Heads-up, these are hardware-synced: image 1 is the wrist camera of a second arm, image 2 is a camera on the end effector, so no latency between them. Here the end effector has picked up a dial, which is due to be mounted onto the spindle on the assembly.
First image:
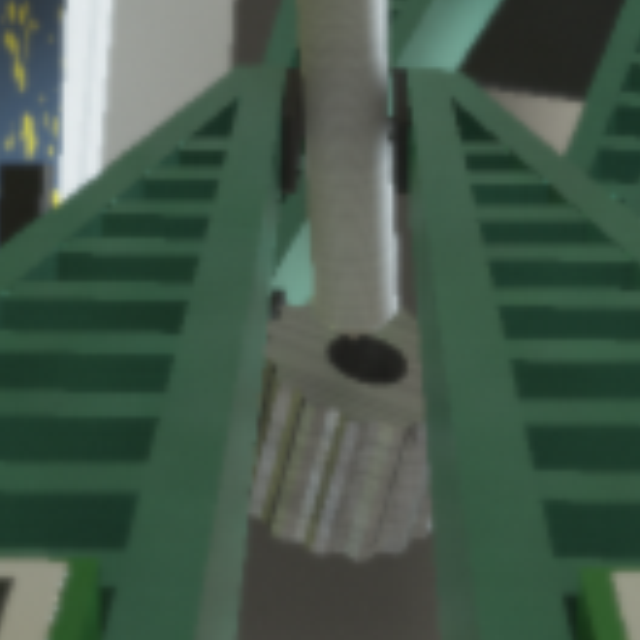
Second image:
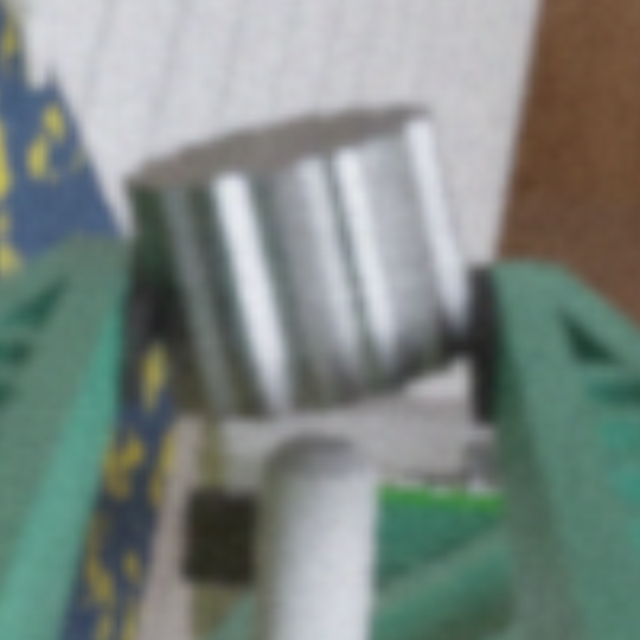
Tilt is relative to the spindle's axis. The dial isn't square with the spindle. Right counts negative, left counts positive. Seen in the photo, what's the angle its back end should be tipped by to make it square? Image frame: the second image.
-16°
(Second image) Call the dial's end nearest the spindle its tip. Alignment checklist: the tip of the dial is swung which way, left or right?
right
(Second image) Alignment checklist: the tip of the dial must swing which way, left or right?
left
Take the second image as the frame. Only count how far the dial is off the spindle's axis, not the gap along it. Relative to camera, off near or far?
Near
